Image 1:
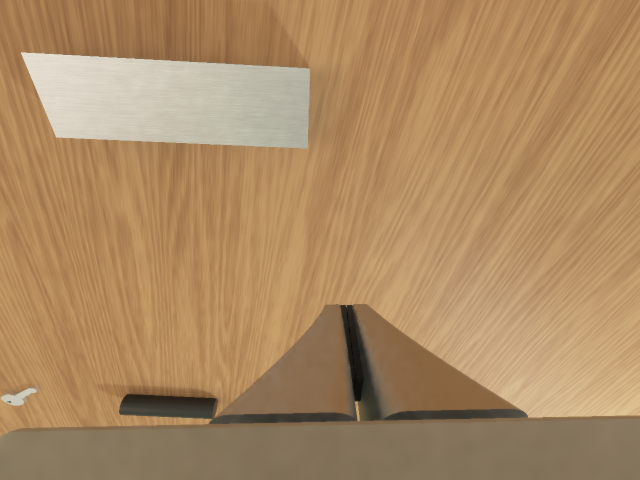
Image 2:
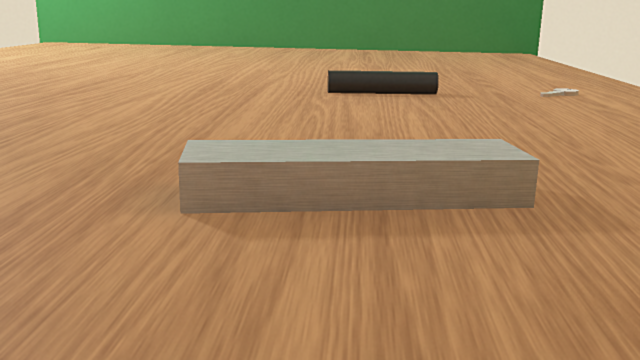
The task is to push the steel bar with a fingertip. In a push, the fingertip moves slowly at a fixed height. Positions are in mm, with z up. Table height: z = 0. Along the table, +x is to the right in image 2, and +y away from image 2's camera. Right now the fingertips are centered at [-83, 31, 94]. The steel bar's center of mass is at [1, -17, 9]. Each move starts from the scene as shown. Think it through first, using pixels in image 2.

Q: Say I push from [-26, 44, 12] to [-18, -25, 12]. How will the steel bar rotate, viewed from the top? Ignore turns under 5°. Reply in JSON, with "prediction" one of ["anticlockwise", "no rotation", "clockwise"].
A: Center of mass: [355, 172]
Path: [290, 132] to [303, 170]
Looking along the push, its line passes 20 mm right of the center of mass.
Pushing on the right turns it counterclockwise.
Answer: {"prediction": "anticlockwise"}

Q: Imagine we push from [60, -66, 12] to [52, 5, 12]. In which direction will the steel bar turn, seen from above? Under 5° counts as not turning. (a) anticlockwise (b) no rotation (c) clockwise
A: Center of mass: [355, 172]
Path: [566, 209] to [480, 153]
Looking along the push, its line passes 53 mm right of the center of mass.
Pushing on the right turns it counterclockwise.
Answer: a

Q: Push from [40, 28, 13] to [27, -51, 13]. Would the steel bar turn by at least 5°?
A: Center of mass: [355, 172]
Path: [440, 139] to [445, 189]
Looking along the push, its line passes 32 mm left of the center of mass.
Pushing on the left turns it clockwise.
Answer: Yes
